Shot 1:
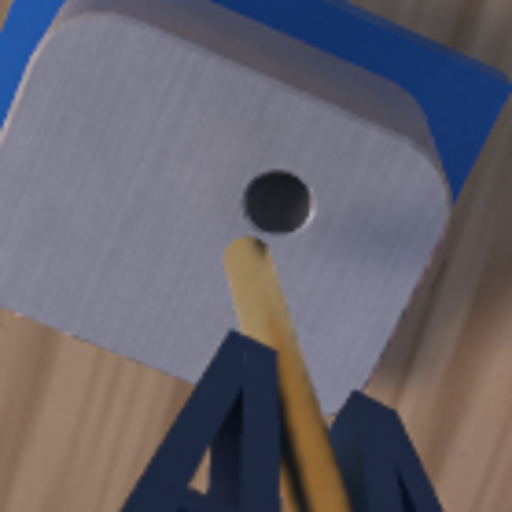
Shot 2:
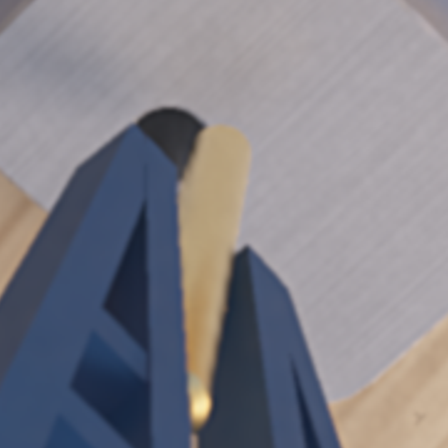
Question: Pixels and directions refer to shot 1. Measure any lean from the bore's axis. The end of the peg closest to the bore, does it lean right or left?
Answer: It leans left.
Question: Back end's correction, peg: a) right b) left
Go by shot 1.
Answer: b
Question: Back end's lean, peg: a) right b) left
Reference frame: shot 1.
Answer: a
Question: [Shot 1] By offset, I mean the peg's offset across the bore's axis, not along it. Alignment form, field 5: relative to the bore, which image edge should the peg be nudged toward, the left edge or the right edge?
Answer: Right edge
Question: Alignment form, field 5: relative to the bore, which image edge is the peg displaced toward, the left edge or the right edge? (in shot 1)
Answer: Left edge
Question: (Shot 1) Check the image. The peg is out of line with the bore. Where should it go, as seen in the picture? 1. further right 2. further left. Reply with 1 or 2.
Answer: 1
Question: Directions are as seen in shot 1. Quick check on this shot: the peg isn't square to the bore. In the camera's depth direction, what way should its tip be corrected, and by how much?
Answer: Away from the camera, 5°
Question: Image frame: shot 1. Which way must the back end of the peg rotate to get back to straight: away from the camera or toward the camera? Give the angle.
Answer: Toward the camera, 5°
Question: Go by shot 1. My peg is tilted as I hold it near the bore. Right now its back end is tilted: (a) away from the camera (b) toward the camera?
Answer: a
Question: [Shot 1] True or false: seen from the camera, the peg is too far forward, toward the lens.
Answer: False
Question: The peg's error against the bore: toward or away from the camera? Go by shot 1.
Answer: Away
